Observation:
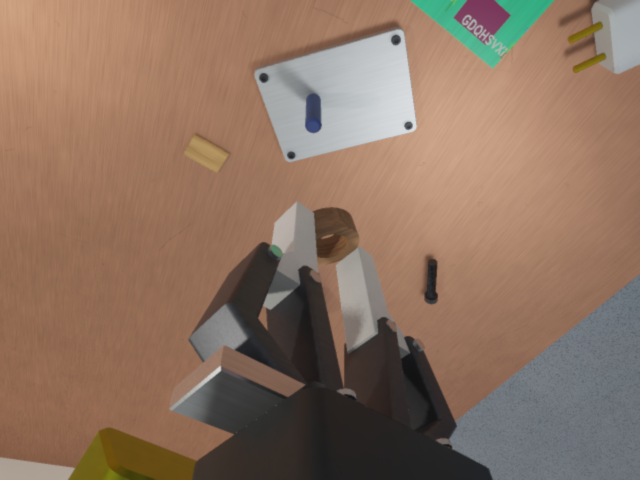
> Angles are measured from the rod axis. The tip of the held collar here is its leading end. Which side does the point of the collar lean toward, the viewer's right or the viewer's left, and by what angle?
The viewer's left, 12°
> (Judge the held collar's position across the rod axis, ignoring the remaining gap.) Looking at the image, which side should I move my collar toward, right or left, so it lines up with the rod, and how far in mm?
Left, 4.5 mm
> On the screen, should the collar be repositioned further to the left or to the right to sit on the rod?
It should be repositioned further to the left.
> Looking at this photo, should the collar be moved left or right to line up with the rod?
It should be moved left.
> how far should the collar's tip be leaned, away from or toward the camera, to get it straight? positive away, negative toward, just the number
+13°
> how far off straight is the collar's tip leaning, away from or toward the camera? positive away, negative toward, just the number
-13°
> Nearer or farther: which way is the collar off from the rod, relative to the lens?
Farther
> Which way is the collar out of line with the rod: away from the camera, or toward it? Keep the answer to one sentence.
It is out of line away from the camera.
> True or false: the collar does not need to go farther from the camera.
True
